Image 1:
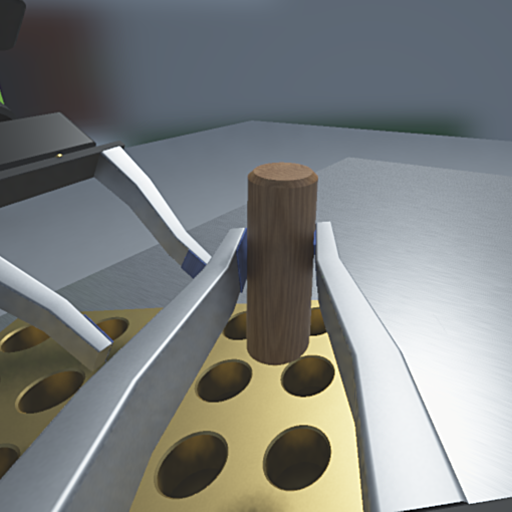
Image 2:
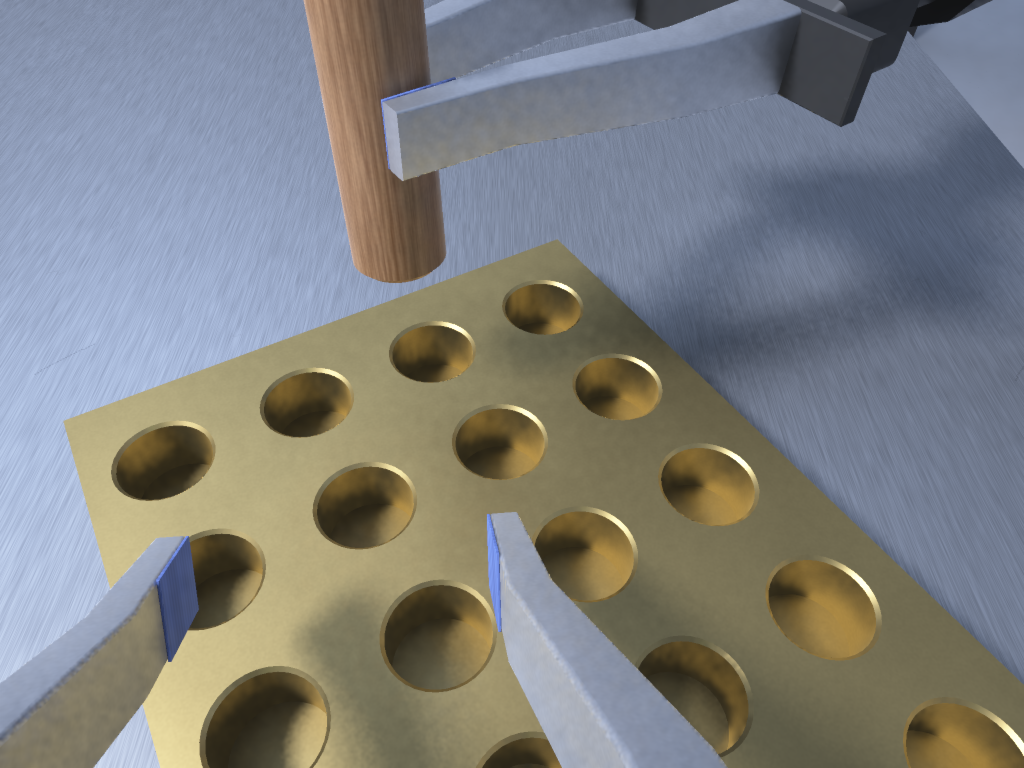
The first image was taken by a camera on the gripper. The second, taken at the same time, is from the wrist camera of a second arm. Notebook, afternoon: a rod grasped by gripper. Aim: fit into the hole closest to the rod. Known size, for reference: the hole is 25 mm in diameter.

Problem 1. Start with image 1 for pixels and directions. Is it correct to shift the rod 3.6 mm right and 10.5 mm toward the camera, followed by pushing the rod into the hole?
Not yet. Swing the rod's top 6° left and 2° away from the camera, pivoting on its leading end. Then make that move, and guide it straight in.
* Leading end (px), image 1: (278,346)
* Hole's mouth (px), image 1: (297,455)
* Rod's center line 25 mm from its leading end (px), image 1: (280,290)
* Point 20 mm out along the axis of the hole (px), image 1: (294,414)
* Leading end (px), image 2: (400,260)
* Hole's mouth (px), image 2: (432,350)
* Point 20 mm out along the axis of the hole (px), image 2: (428,302)
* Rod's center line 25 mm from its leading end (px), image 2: (388,171)
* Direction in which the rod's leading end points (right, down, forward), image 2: [0.02, 0.74, 0.67]
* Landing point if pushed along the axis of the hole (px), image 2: (413,374)
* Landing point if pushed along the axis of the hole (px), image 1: (286,433)
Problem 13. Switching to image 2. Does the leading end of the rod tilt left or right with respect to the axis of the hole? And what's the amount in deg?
Right, 1°
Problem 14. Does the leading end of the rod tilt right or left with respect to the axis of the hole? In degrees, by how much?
Right, 1°
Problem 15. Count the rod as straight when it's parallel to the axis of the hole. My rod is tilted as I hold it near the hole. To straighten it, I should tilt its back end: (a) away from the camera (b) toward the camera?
b
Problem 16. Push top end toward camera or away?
toward
